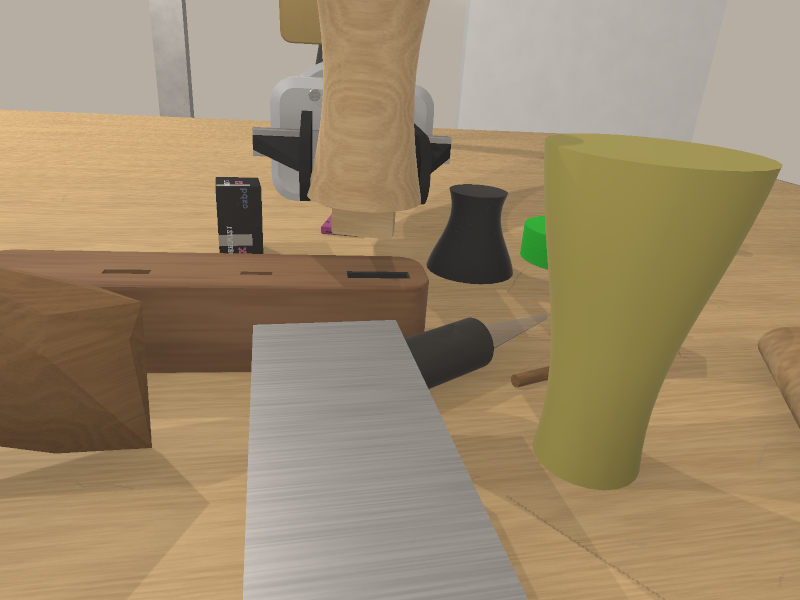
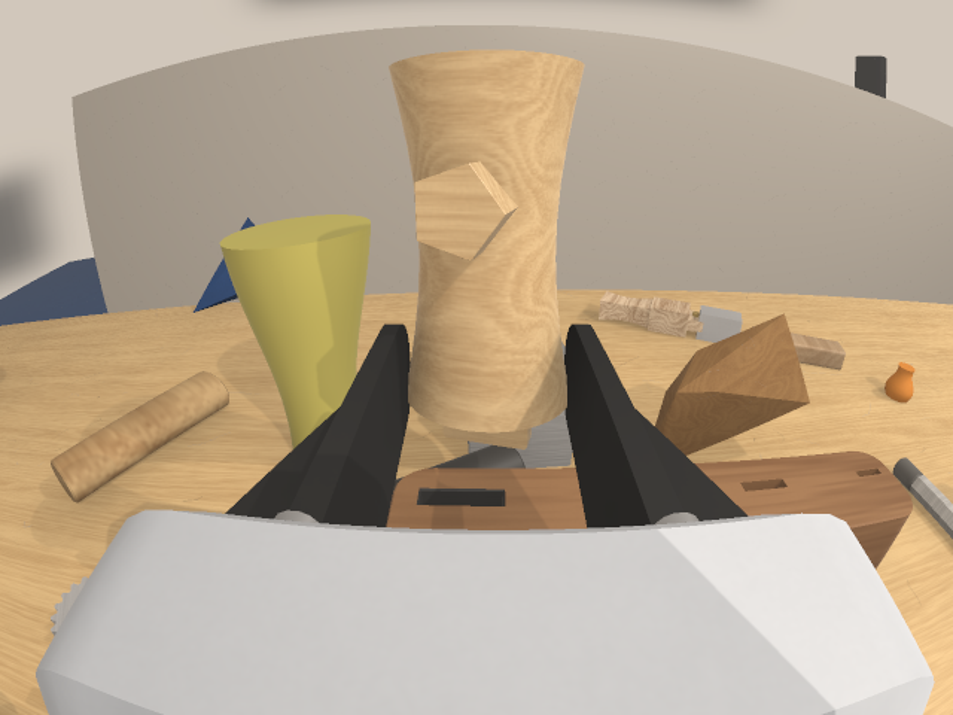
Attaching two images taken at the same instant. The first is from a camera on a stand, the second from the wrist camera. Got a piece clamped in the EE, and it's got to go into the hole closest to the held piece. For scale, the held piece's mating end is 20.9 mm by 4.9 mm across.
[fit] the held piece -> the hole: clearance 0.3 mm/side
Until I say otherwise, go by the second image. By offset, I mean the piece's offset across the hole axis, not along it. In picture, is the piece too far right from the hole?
Yes

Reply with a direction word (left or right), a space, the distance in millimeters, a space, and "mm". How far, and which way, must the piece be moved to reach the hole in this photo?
left 7 mm

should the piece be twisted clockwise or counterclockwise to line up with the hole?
counterclockwise

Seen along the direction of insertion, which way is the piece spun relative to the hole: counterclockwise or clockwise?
It's spun clockwise.

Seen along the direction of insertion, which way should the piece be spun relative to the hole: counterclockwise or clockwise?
It should be spun counterclockwise.

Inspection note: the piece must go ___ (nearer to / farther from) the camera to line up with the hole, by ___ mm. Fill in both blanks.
Nearer to, 4 mm

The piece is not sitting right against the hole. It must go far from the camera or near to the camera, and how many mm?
Near to the camera, by 4 mm.

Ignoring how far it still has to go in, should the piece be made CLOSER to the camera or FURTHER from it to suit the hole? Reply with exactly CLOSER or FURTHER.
CLOSER

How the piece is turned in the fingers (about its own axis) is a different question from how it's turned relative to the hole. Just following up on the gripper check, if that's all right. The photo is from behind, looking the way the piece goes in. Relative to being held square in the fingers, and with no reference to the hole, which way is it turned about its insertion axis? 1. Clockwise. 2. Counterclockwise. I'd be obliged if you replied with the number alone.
1

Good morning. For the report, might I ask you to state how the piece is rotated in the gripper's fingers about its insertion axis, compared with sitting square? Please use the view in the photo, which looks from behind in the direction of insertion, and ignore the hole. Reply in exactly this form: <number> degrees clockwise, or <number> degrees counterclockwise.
15 degrees clockwise

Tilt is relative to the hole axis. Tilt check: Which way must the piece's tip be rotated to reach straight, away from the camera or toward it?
The tip must be rotated 2° away from the camera.

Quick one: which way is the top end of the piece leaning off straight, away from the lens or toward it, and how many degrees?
Away from the lens, 2°
